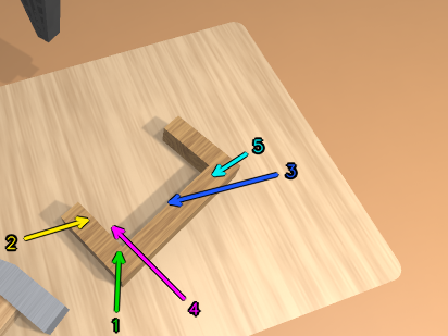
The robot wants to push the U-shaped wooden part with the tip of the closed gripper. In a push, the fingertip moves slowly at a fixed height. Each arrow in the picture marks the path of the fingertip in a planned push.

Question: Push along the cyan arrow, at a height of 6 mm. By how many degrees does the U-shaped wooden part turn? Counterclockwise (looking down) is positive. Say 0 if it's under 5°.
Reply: 0
